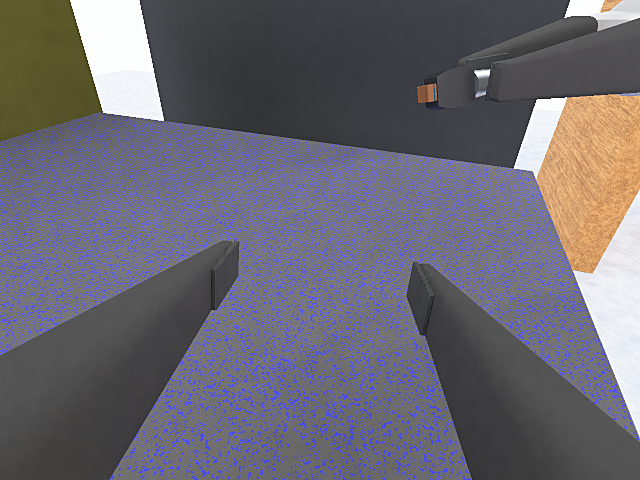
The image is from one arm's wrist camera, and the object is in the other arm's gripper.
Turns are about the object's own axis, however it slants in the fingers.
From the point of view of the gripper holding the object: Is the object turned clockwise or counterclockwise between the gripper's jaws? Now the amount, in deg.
Clockwise, 15°
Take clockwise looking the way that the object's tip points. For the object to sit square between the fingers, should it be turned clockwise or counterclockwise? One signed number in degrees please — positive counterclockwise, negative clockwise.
+15
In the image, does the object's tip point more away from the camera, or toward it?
Toward
